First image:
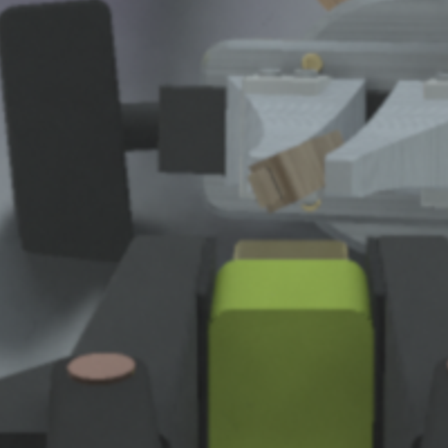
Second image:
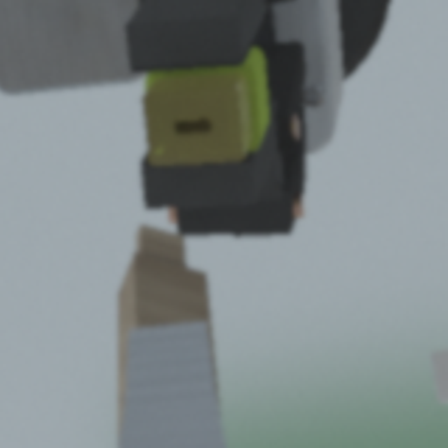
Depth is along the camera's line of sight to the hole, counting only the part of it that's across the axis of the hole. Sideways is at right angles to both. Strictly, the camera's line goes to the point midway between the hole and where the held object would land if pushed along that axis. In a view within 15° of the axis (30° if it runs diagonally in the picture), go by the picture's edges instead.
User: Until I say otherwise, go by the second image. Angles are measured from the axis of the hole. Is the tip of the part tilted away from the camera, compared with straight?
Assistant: No
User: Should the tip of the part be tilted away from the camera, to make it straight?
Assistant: Yes
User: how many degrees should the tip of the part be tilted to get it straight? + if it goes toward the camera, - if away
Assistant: -5°
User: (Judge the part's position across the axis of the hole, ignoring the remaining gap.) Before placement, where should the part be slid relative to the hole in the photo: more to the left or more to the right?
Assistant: It should be slid more to the left.
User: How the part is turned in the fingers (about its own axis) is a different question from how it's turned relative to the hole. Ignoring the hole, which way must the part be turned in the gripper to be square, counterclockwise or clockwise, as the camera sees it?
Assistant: It must be turned counterclockwise in the gripper.
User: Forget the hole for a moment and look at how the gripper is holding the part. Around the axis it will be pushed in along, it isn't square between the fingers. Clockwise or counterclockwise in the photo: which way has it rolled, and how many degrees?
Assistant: clockwise, 26 degrees
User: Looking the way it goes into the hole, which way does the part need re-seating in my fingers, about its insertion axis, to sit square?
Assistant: Counterclockwise
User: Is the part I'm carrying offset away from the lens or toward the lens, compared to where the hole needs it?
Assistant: It's offset toward the lens.
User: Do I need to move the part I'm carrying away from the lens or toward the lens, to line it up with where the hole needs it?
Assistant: I need to move it away from the lens.
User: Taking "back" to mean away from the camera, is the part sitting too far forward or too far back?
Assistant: too far forward
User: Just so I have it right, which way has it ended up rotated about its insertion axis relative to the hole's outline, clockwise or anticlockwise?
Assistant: Clockwise
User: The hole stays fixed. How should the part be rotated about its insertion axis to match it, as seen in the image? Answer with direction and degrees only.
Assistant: counterclockwise 26 degrees
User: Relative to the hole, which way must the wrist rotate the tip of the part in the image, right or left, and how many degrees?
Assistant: Right, 14 degrees
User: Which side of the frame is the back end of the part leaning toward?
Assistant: Right
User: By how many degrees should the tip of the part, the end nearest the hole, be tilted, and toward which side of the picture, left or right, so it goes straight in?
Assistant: 14° to the right
